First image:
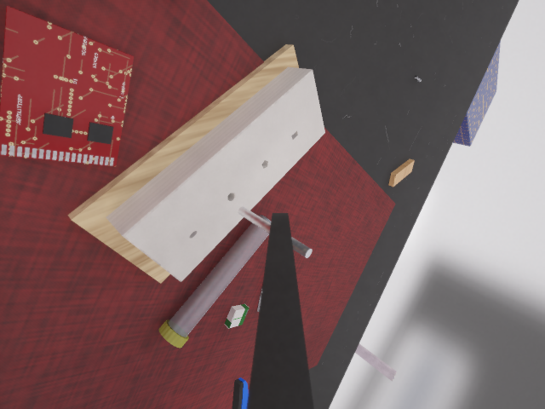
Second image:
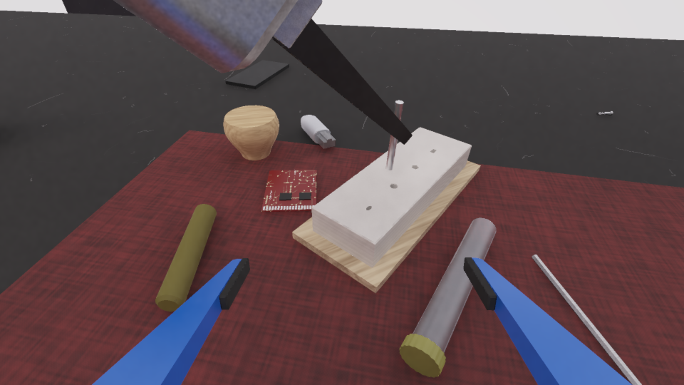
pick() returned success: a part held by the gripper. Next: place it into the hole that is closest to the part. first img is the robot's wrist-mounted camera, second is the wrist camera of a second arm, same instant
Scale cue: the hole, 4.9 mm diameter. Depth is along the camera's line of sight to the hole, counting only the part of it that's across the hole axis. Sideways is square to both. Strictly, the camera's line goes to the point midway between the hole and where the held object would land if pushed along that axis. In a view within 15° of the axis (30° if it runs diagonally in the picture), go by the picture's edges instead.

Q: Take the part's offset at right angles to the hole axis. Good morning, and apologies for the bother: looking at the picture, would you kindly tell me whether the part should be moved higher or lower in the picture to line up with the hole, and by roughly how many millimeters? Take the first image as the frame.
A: Higher, by 3.4 mm
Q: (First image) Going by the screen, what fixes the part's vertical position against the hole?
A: Bring it higher
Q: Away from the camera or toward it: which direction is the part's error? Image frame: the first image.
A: Toward the camera.
